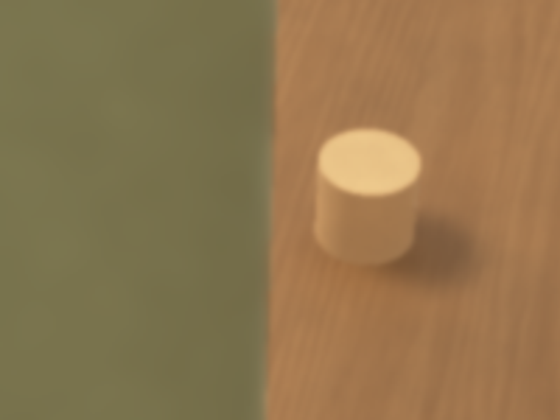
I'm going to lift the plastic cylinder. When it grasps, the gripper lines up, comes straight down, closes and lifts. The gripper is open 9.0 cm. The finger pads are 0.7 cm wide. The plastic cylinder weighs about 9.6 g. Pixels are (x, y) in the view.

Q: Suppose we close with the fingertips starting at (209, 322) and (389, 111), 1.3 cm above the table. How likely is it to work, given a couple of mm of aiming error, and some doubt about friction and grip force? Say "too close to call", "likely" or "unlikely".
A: too close to call
